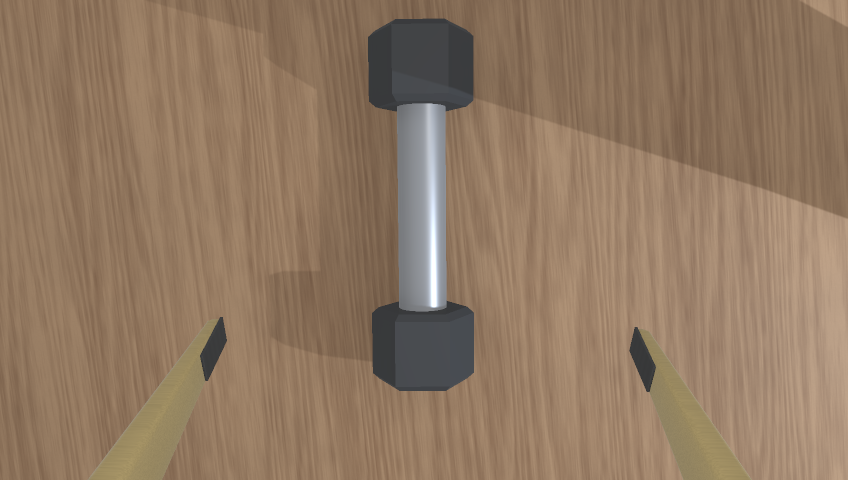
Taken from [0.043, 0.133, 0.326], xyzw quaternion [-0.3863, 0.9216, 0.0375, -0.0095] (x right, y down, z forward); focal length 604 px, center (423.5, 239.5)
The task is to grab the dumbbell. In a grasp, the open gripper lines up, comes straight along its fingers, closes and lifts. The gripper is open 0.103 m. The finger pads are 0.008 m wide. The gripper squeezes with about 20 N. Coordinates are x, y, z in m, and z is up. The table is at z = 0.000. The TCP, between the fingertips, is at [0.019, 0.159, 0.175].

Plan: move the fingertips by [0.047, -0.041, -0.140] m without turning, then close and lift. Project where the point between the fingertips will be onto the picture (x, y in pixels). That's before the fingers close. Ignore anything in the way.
[421, 135]

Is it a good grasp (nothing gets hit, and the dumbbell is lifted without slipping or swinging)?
No

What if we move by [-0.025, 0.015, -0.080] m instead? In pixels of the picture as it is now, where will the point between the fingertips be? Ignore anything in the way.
[446, 358]

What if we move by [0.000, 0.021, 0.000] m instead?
[369, 389]

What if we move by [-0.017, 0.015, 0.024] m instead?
[433, 463]
